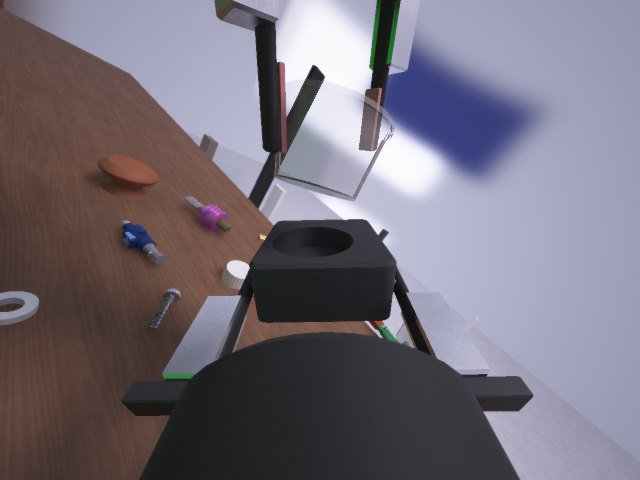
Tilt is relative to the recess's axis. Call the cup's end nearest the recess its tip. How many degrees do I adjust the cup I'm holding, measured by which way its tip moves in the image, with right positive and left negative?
18°

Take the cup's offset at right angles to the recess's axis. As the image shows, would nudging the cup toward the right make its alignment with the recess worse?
Yes

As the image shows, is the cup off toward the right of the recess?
Yes

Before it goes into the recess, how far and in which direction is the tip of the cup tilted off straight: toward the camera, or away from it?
12° toward the camera
